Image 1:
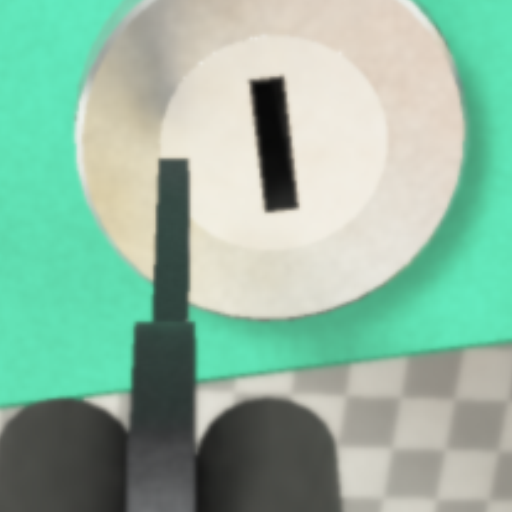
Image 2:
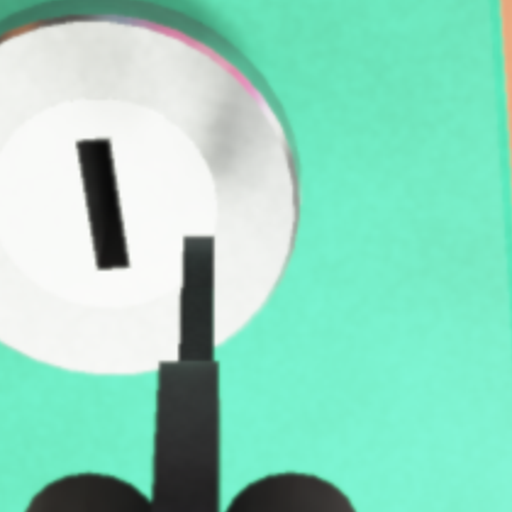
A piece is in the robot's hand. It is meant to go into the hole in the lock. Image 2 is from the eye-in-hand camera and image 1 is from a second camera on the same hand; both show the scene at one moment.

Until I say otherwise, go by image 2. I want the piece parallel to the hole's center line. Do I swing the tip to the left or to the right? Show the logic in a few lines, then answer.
Tip at (199, 254)
30 mm back along its center line: (193, 486)
If it were straight, that would be at (164, 499)
The difference has a component of 25.7 px to the right
At about 19.3 px/mm, that's 25.7 / 19.3 = 1.3 mm
Its back end leans asin(1.3 / 30) = 2° that way, so its tip points to the left
=> Right

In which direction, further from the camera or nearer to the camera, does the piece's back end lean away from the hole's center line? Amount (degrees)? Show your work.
If it were straight, the piece would be seen about 25° from end-on
It's seen about 24° from end-on
Its back end leans 25 - 24 = 1° nearer to the camera, so its tip points further from the camera
=> Nearer, 1°

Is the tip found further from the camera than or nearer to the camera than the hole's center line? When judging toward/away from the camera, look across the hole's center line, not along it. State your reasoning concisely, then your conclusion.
Image 2: tip at (199, 254), hole at (103, 204)
Image 1: tip at (175, 205), hole at (274, 145)
Let g be the gap along the axis, d the offset away from image 2's camera, and s the offset to the right in image 2
s ≈ 6.6 mm
In image 2 it looks 1.6 mm out along the axis: 0.42 g + 0.91 d - 0.04 s = 1.6
In image 1 it looks 2.4 mm out along the axis: 0.37 g - 0.86 d - 0.35 s = 2.4
Solving: g = 8.4 mm, d = -1.8 mm
=> Nearer

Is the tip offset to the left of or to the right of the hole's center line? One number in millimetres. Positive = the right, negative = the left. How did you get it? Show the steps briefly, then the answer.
Tip at (199, 254), hole at (103, 204)
Gap along the axis ≈ 8.5 mm
Pushed straight in, it lands at (207, 199)
Its miss has a component of 100.8 px to the right
Scale that way ≈ 15.34 px/mm
Offset = 100.8 / 15.34 = 6.6 mm
=> 6.6

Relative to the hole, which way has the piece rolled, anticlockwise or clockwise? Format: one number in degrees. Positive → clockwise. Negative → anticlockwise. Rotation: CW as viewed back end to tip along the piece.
7

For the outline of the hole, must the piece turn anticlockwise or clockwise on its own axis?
Anticlockwise
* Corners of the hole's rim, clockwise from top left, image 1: (248, 79), (284, 75), (299, 208), (264, 213)
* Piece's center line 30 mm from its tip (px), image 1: (169, 444)
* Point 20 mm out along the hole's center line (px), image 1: (300, 270)
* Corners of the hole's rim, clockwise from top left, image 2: (74, 139), (110, 136), (131, 268), (96, 270)
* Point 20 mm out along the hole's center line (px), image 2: (71, 343)
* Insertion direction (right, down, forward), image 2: [0.00, -0.52, 0.85]
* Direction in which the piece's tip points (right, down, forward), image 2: [-0.05, -0.50, 0.86]
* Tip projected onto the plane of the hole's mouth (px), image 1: (170, 154)
